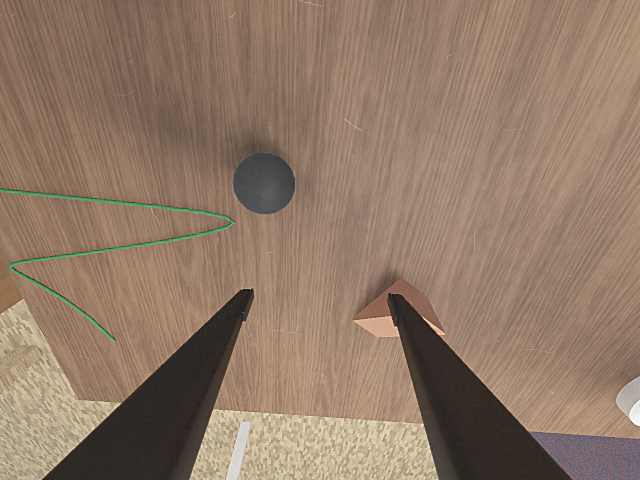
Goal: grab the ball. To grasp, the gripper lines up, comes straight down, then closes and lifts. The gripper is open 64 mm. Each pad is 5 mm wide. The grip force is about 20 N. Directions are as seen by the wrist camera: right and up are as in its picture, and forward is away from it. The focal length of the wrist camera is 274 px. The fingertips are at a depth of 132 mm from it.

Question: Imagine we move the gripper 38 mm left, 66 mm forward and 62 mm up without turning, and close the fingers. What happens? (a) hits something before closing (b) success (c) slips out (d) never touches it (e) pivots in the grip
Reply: b
